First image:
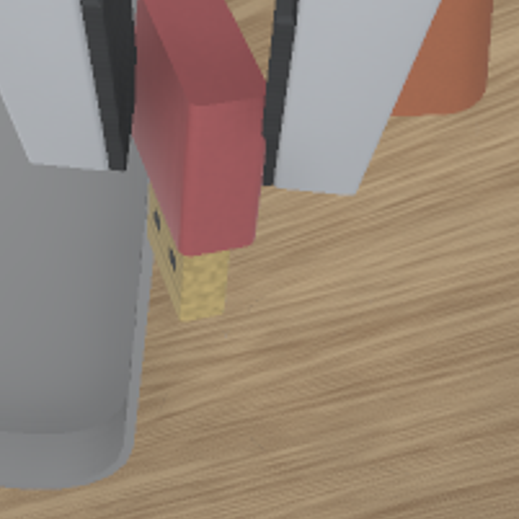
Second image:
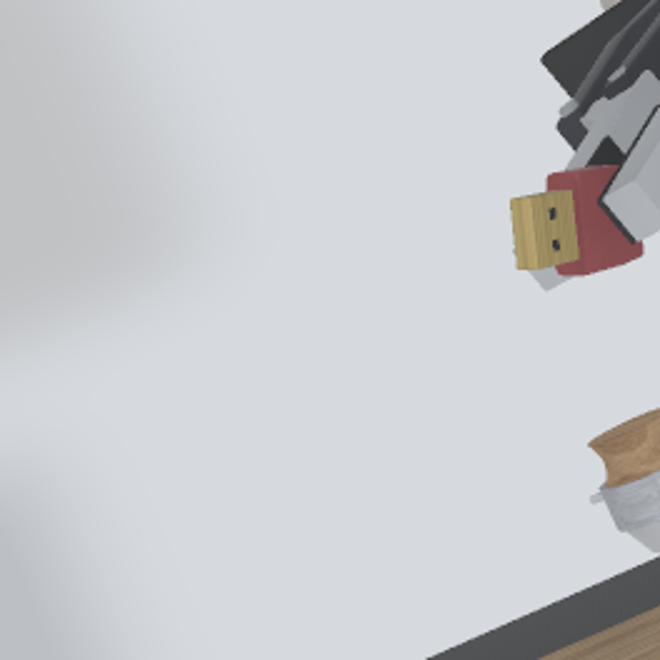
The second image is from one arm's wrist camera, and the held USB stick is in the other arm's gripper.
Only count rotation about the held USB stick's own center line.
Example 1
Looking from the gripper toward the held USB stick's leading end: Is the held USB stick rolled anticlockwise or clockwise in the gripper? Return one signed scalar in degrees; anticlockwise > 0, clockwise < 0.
22.6
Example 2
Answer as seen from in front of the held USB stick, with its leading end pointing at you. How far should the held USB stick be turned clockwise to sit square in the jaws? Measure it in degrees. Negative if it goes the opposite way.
-22.6
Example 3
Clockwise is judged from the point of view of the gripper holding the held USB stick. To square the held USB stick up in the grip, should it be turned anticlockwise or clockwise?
clockwise
